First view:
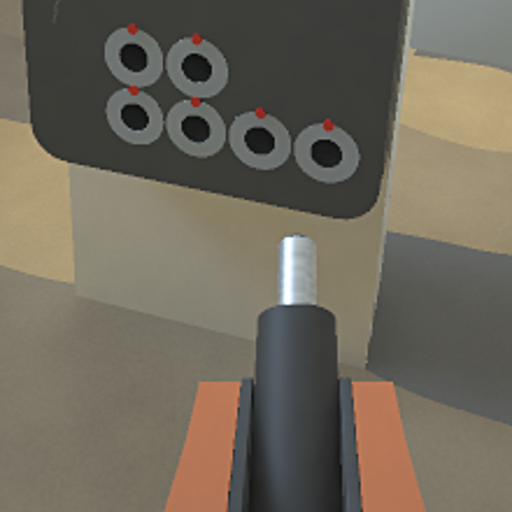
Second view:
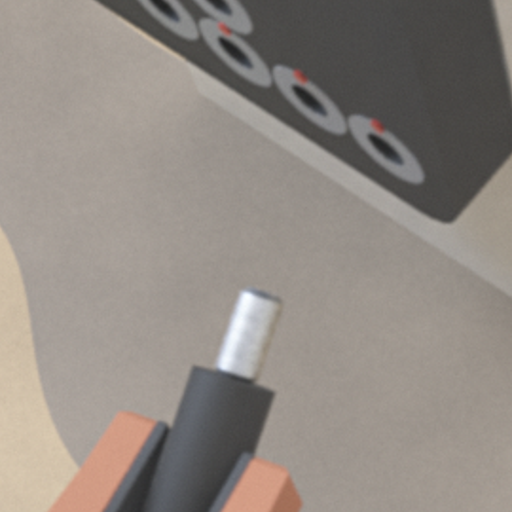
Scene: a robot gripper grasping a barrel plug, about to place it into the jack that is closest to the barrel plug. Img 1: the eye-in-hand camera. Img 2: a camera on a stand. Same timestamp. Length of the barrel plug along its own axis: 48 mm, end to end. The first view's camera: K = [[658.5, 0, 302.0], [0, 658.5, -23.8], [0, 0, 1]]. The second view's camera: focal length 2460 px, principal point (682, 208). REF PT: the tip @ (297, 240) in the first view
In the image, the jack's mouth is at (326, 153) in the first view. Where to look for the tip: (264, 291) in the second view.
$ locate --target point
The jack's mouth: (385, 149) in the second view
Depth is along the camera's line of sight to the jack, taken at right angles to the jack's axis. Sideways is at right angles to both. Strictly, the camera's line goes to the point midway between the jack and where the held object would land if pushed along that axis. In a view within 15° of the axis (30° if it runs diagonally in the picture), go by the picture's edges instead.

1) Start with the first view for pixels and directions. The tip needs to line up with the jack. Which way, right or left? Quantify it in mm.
0 mm

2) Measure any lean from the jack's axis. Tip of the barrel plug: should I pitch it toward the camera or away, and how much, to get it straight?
Away, 20°

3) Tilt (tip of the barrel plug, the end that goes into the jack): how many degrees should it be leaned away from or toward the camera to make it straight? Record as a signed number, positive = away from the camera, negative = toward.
20°

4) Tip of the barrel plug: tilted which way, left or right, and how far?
19° to the left

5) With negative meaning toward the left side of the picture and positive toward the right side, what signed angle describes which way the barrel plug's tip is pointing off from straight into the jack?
-19°

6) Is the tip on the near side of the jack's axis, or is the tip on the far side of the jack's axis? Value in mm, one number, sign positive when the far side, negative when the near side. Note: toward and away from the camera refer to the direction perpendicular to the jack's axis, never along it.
0

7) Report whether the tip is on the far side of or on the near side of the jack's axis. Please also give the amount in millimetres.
0 mm
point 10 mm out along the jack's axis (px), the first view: (314, 186)
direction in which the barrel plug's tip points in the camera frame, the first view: [0.00, -0.65, 0.76]
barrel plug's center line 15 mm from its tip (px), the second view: (223, 410)
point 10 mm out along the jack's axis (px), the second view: (333, 208)
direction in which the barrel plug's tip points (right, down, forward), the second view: [0.31, -0.95, 0.06]
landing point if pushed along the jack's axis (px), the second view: (389, 150)
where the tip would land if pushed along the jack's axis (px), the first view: (329, 153)
